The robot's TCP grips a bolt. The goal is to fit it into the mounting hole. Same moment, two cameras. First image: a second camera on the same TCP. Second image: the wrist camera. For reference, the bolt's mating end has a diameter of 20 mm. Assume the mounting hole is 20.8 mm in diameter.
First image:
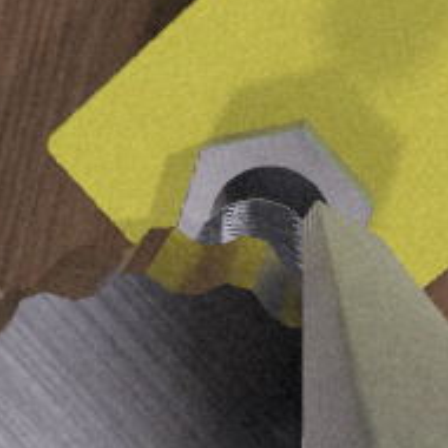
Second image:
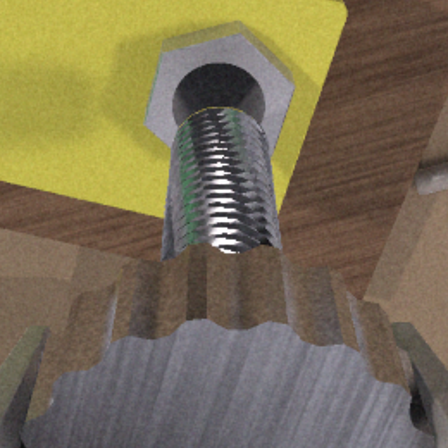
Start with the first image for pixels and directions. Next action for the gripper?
It's lined up and straight, so guide it straight in.

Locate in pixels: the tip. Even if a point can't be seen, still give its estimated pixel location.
(257, 259)

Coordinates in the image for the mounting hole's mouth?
(270, 226)

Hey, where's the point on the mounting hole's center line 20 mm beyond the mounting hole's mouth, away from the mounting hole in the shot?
(260, 258)

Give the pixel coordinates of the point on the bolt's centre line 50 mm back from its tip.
(219, 379)

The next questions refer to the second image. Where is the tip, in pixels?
(220, 149)

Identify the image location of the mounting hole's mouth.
(218, 106)

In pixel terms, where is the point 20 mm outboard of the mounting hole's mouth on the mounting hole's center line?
(219, 144)

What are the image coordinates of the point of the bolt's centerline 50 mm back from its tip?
(222, 290)

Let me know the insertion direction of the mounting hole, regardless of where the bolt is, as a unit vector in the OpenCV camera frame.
[0.00, -0.45, 0.89]

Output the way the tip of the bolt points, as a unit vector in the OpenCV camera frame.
[0.01, -0.45, 0.89]

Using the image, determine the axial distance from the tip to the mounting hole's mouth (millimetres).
21.3 mm

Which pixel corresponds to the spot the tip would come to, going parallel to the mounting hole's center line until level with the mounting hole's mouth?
(218, 108)

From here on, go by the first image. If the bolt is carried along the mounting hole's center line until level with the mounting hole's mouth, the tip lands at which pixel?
(268, 225)
